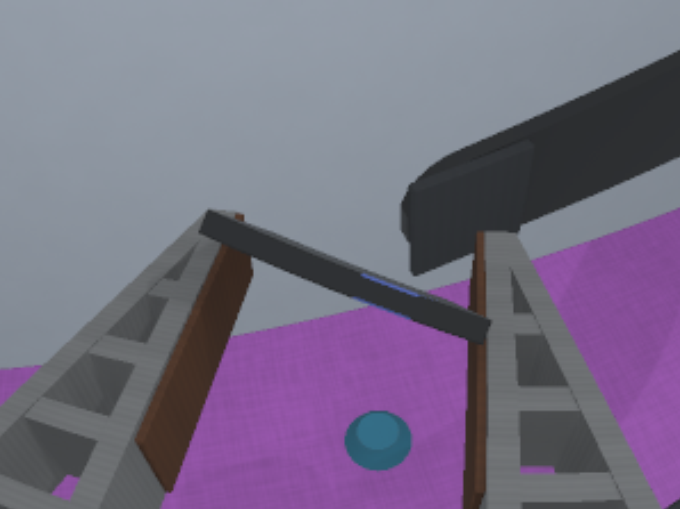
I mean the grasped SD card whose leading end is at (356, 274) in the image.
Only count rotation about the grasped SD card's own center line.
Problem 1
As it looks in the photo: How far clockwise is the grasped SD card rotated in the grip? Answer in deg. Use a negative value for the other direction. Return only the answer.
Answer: 16.6
